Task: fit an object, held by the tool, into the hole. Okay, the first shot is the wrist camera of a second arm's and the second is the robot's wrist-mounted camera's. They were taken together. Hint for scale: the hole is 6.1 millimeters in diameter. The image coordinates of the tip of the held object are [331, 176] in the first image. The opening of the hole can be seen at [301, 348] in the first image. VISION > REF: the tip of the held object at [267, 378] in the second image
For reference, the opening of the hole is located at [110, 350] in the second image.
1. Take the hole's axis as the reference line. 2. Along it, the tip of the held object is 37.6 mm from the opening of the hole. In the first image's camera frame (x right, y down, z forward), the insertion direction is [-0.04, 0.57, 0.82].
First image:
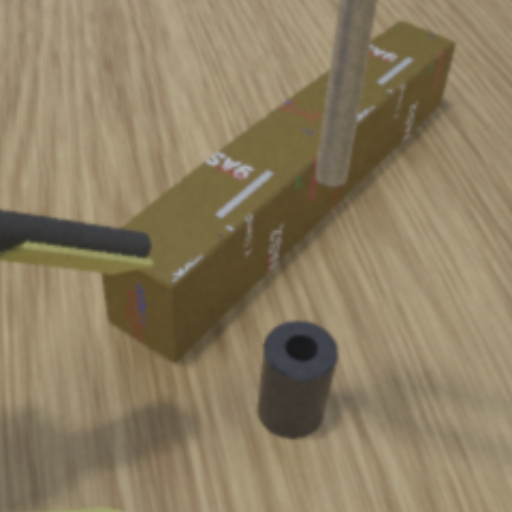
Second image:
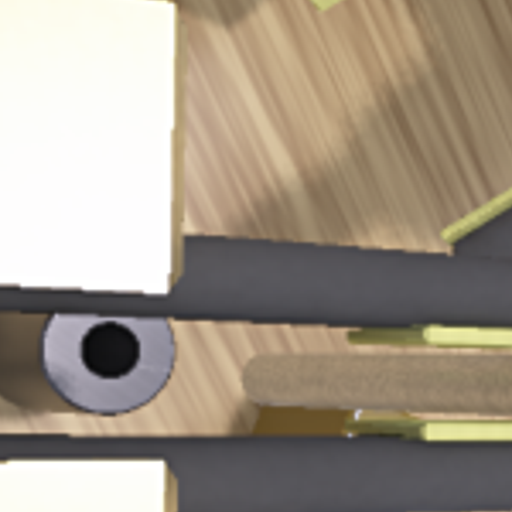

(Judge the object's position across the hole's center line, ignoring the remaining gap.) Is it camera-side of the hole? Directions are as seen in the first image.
No.
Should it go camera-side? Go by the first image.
Yes.
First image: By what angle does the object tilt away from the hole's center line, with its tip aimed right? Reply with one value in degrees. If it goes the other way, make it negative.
0.0
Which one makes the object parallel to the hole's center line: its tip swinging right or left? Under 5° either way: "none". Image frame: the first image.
none
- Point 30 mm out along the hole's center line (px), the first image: [322, 225]
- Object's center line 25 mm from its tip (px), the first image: [354, 26]
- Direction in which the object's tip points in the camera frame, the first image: [-0.04, 0.57, 0.82]
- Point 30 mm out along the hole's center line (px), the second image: [230, 349]
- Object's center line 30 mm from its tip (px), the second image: [437, 383]
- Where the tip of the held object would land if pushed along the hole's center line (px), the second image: [110, 375]
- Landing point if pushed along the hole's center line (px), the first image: [304, 337]
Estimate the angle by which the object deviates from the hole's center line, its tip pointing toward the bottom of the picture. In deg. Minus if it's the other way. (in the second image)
0.0
